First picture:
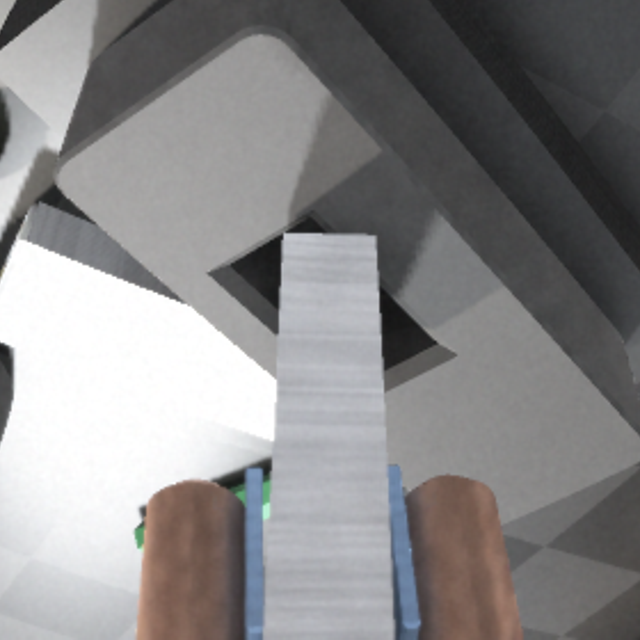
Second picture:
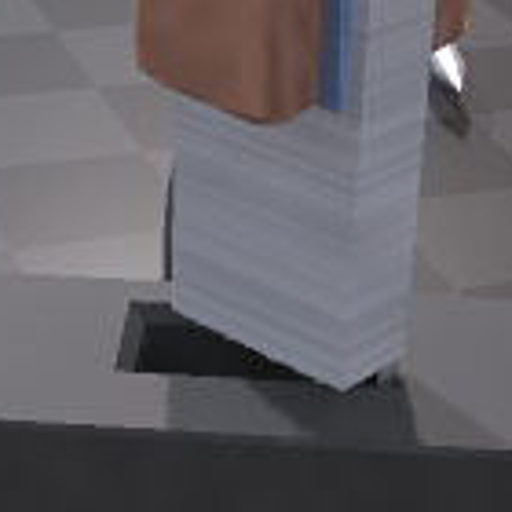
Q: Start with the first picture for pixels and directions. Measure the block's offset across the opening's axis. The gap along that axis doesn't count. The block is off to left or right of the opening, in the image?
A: Left
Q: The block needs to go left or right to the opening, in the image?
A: Right
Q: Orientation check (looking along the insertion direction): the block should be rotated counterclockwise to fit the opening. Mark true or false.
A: True
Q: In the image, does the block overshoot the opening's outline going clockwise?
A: Yes.
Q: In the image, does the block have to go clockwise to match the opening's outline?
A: No.
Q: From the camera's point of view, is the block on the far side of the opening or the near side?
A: The near side
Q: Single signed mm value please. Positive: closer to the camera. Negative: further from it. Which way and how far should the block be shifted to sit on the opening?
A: -2.0
